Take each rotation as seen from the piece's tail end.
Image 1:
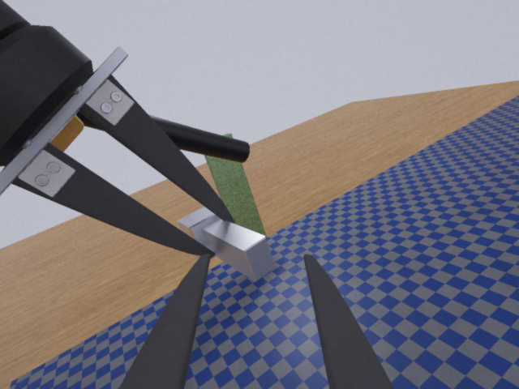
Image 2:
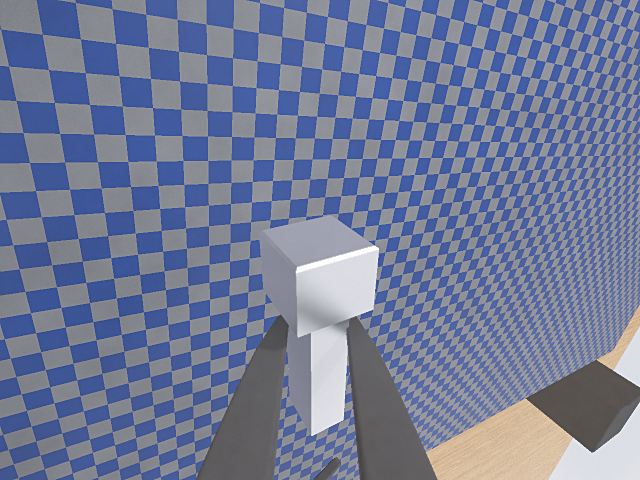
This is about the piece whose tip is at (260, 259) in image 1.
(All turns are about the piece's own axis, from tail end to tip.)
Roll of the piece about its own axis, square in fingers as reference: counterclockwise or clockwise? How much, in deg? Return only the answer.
Counterclockwise, 29°

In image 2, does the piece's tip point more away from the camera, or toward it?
Away
